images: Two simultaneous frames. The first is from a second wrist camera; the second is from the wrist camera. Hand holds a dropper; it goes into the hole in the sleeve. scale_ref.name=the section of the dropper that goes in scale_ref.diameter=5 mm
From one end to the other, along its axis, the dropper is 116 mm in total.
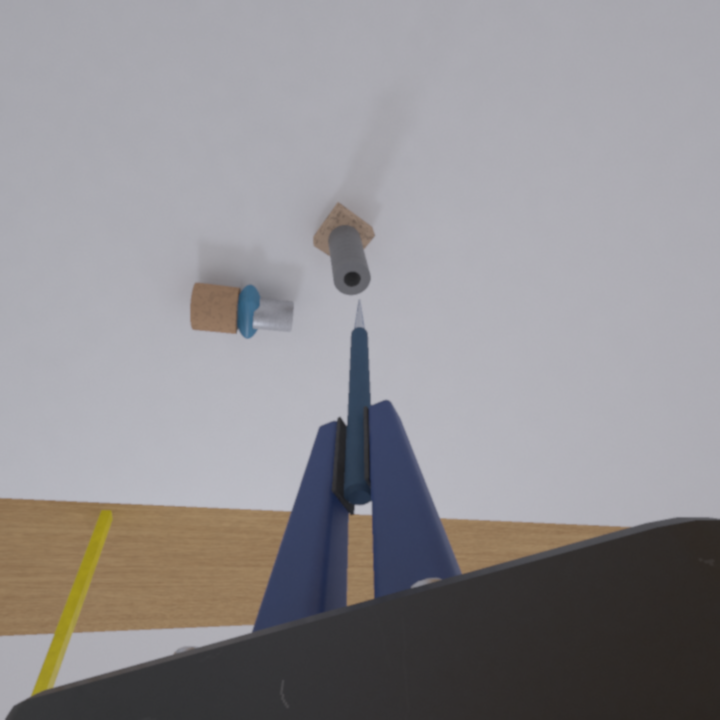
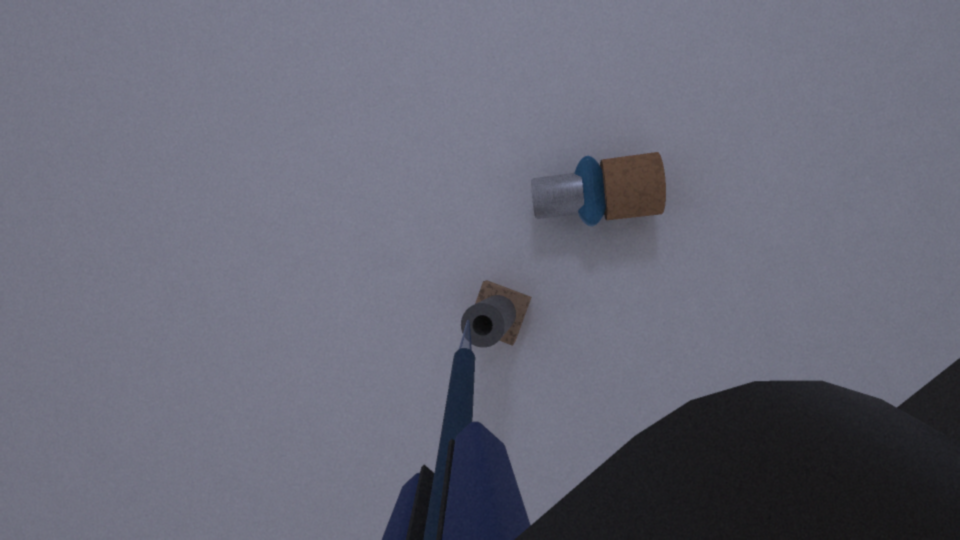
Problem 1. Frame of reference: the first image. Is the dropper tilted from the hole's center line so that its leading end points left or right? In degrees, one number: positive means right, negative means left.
4.4
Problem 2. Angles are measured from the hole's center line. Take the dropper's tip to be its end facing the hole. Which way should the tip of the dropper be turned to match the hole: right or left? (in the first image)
Left
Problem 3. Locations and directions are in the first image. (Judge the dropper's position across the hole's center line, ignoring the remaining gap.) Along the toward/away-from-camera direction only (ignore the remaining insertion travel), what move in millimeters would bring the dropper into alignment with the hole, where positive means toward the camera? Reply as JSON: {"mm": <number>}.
{"mm": 4.5}
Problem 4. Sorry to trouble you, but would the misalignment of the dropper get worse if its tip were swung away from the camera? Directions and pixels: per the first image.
Yes
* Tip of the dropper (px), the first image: [359, 300]
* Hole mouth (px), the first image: [352, 279]
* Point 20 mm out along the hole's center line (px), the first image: [356, 302]
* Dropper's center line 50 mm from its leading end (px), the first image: [359, 350]
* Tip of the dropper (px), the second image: [468, 320]
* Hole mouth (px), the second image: [482, 325]
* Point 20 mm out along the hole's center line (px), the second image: [472, 333]
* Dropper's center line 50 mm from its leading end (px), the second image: [462, 376]
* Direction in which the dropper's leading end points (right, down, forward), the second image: [0.00, -0.20, 0.98]
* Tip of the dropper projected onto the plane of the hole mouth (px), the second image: [474, 316]
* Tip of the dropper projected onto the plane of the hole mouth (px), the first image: [356, 286]
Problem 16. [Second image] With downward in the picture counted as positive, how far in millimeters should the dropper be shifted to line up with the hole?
+3.4 mm
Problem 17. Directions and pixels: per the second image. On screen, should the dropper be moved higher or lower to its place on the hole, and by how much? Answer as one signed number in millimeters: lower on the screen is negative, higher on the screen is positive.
-3.4 mm
